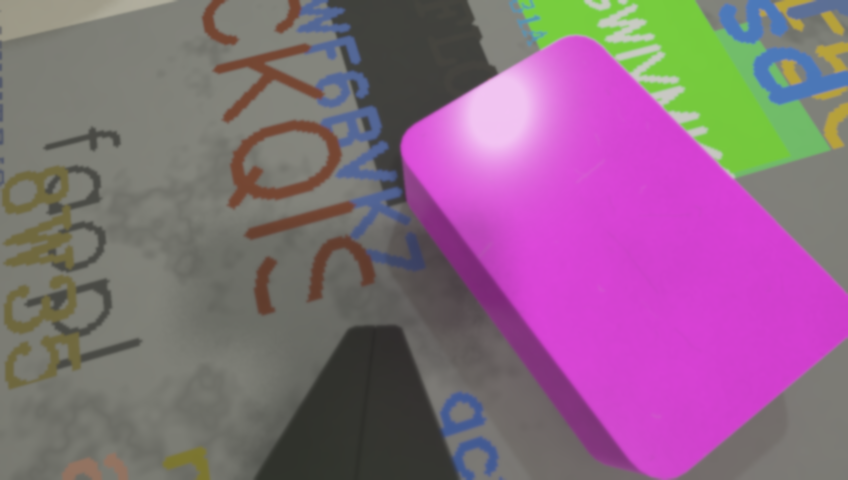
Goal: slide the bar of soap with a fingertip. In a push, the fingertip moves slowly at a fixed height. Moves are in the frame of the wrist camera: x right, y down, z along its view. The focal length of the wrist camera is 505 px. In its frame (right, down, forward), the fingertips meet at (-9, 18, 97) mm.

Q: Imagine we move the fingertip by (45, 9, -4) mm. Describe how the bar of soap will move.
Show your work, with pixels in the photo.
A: The push goes from (376, 331) to (615, 382).
In the photo, it goes mostly right.
The center of mass is at (594, 242). Projected to the push's height, it's at (602, 233).
The push's line passes below the center of mass.
Pushing right, below the center of mass, turns it counterclockwise.
Answer: It slides, and turns counterclockwise by about 15° (seen from above).
